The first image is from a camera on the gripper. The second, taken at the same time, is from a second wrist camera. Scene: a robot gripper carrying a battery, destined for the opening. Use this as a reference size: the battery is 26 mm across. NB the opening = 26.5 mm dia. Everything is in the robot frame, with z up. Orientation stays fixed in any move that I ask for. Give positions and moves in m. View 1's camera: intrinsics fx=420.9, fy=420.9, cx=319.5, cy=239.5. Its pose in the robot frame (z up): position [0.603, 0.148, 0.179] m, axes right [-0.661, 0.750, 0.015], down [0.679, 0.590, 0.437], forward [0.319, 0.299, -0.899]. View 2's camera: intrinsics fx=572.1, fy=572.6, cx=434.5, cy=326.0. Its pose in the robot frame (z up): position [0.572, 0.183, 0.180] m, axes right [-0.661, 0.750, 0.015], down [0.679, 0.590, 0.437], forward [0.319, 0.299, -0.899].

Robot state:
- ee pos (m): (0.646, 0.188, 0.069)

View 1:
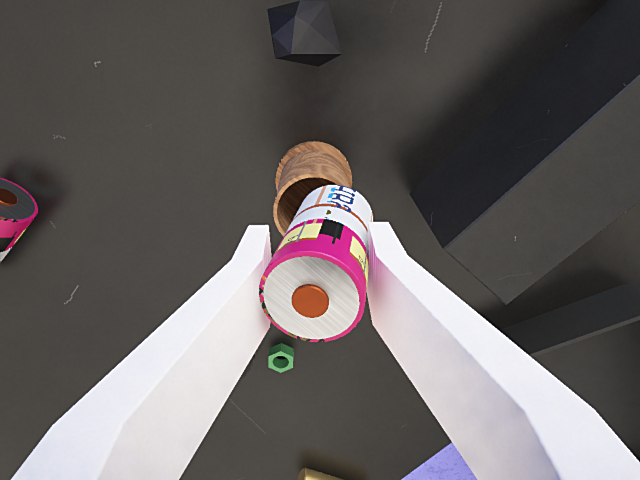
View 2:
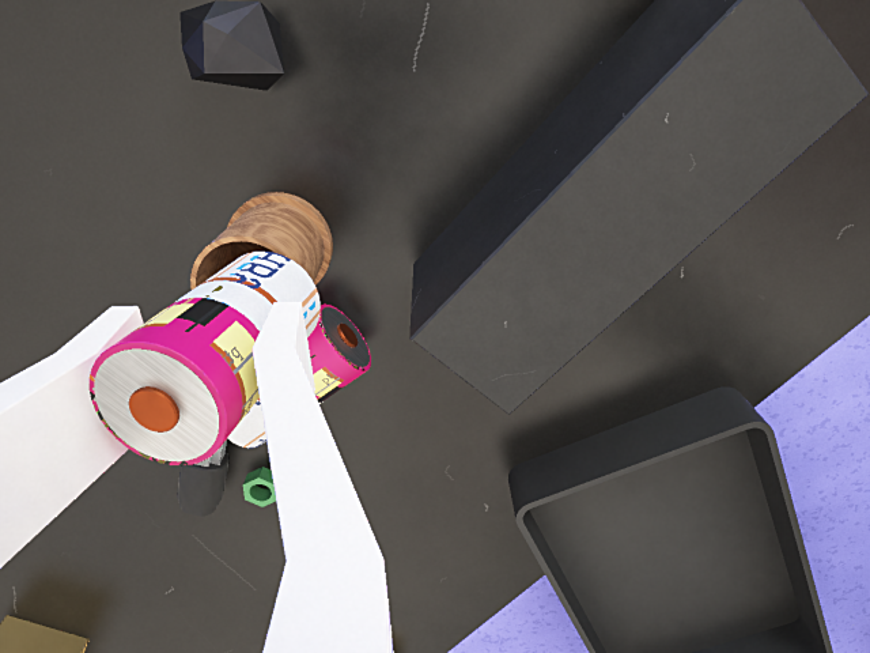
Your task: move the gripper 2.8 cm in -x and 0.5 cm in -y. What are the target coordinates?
(0.618, 0.183, 0.069)
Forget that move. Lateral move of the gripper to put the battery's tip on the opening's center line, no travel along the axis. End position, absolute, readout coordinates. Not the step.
(0.650, 0.182, 0.069)
